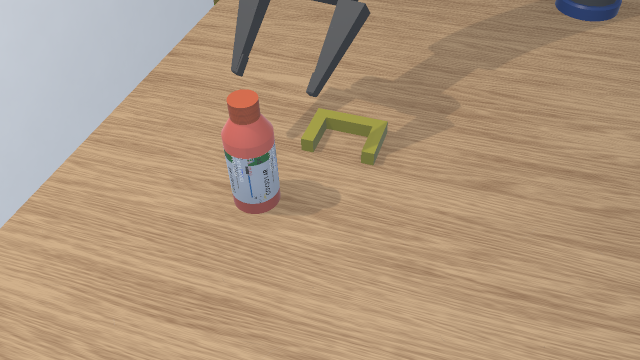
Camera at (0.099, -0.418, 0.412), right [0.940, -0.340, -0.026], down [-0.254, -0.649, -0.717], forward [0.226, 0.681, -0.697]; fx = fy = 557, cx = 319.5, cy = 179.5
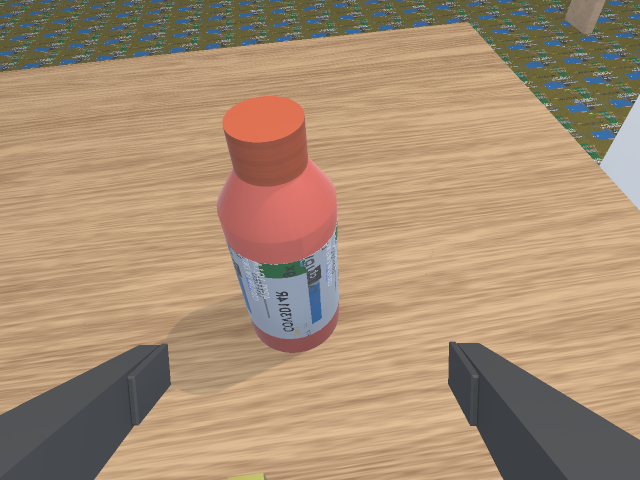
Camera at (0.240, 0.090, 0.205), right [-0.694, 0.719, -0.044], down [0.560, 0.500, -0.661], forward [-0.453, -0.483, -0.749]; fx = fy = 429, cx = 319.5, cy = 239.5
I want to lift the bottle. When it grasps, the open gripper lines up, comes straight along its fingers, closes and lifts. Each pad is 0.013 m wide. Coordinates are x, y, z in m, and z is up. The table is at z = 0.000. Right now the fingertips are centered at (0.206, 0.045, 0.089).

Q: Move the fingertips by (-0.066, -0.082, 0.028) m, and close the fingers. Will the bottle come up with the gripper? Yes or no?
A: No
